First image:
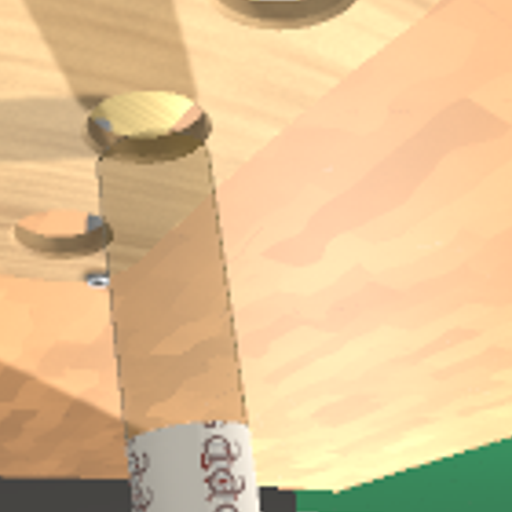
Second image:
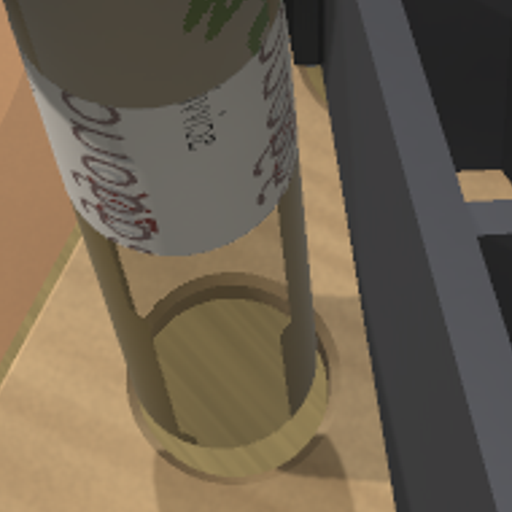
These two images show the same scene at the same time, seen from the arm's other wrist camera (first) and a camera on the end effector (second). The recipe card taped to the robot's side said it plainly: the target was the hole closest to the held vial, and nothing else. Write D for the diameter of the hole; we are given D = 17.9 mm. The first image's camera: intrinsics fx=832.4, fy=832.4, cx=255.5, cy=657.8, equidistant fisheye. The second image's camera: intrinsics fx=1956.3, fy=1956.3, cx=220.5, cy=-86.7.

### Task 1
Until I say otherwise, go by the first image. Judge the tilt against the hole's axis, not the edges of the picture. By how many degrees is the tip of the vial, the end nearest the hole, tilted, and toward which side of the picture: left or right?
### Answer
5° to the left
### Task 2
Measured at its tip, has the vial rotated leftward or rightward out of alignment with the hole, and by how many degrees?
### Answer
Leftward, 5°
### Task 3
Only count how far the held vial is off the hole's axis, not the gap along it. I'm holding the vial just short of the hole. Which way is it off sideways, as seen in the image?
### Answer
Right.
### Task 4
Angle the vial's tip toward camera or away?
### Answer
away
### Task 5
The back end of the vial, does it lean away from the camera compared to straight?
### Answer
Yes
